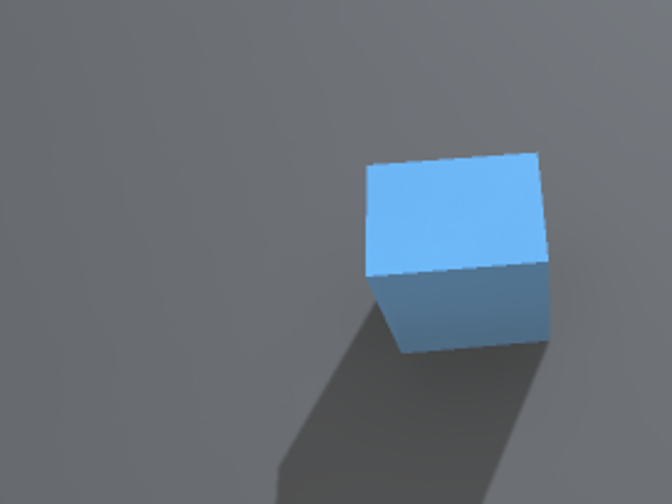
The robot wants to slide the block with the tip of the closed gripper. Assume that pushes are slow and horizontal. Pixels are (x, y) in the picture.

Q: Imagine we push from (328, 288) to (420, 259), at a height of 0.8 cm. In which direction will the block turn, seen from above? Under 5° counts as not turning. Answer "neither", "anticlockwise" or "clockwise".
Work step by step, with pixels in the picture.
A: In the picture, it goes mostly right.
The center of mass is at (465, 259). Projected to the push's height, it's at (470, 284).
The push's line passes above the center of mass.
Pushing right, above the center of mass, turns it clockwise.
Answer: clockwise
